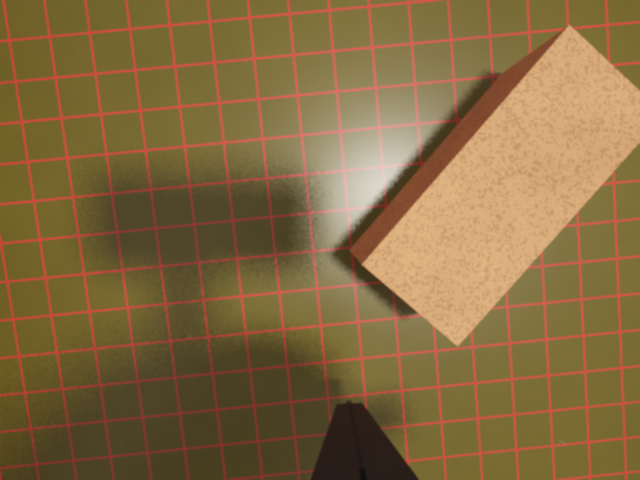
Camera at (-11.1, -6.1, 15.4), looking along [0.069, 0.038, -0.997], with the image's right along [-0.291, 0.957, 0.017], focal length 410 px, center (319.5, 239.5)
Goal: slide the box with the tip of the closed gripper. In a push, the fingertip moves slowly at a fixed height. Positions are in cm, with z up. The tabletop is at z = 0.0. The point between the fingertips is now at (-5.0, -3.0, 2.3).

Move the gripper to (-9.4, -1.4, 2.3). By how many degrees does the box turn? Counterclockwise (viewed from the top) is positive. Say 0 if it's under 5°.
0
